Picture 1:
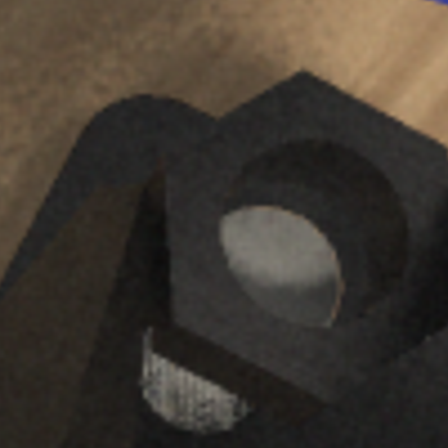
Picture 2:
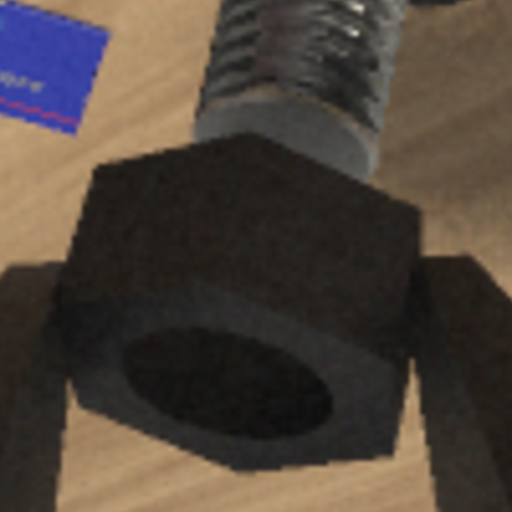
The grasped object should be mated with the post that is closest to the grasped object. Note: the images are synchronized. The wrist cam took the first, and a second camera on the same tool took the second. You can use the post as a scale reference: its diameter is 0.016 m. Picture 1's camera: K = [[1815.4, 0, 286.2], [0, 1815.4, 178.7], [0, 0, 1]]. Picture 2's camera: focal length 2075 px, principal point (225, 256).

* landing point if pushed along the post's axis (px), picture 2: (282, 147)
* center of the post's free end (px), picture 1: (265, 281)
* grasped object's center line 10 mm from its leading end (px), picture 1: (306, 242)
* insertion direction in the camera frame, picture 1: [-0.18, 0.29, 0.94]
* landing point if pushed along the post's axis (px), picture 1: (265, 291)
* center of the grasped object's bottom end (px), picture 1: (282, 268)
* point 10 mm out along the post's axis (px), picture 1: (284, 254)
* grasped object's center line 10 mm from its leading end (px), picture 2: (236, 345)
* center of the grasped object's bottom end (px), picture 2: (263, 238)
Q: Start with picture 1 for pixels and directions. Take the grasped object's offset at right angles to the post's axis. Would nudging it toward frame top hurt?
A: No
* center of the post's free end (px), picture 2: (282, 154)
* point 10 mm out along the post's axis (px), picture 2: (260, 257)
